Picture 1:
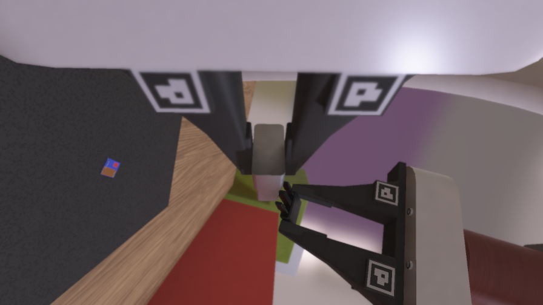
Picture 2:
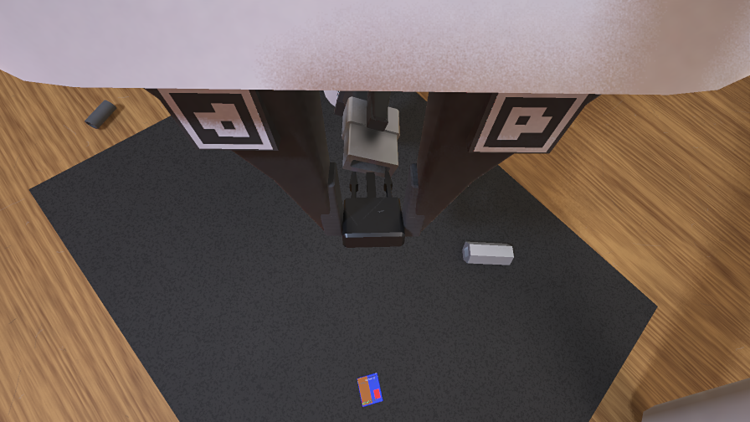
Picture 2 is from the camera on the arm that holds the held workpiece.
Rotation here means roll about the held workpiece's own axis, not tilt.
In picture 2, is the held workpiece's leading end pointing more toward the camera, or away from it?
away
